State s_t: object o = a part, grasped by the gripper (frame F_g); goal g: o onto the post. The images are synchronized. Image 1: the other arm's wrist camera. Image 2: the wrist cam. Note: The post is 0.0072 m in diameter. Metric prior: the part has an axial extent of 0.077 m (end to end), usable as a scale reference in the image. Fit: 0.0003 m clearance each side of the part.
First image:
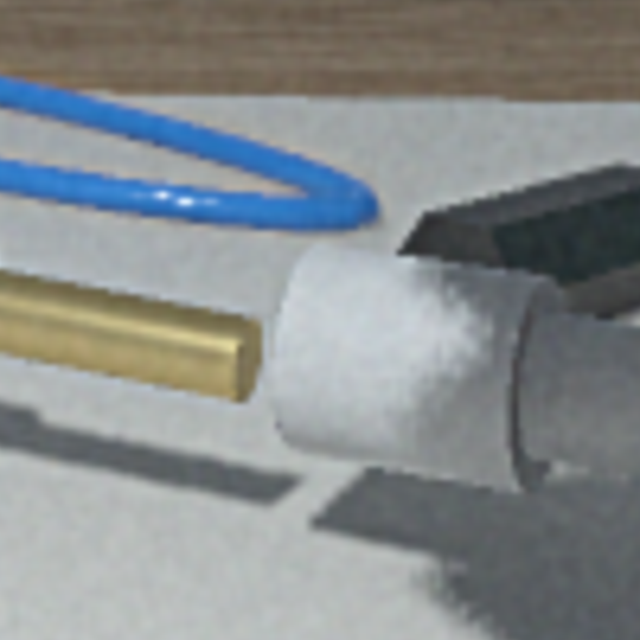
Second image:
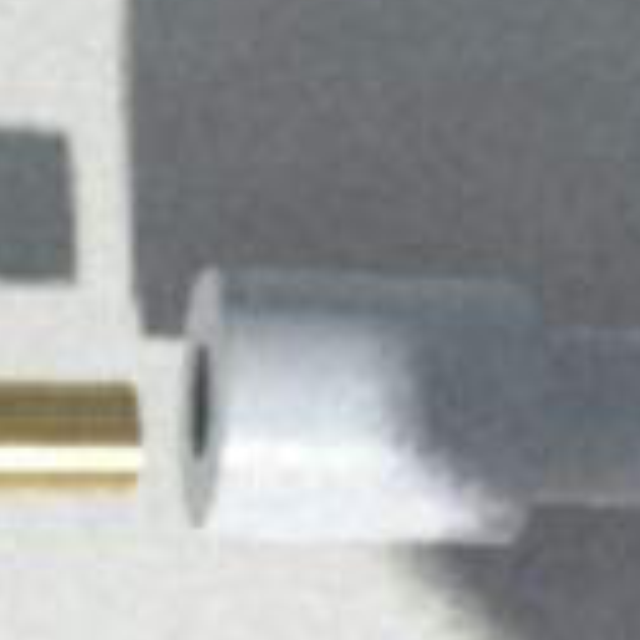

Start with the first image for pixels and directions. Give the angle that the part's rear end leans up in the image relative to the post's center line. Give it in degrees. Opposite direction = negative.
2

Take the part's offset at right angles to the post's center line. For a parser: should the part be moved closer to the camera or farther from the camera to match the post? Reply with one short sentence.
It should be moved closer to the camera.

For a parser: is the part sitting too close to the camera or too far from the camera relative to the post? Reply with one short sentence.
It is too far from the camera.

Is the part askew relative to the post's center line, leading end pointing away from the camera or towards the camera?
Away

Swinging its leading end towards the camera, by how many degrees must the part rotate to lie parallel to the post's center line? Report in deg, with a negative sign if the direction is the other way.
3
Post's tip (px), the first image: (249, 360)
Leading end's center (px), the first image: (306, 347)
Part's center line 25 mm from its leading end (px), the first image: (592, 393)
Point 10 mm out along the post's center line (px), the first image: (361, 382)
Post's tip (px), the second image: (130, 437)
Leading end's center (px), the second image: (200, 400)
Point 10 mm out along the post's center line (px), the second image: (283, 437)
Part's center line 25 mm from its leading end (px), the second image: (571, 415)
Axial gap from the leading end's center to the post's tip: 4.3 mm
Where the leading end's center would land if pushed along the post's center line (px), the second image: (134, 399)
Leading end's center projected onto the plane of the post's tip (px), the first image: (259, 338)

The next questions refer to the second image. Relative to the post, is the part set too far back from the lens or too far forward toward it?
Too far forward toward the lens, 1.3 mm.

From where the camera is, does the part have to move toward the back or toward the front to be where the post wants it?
back
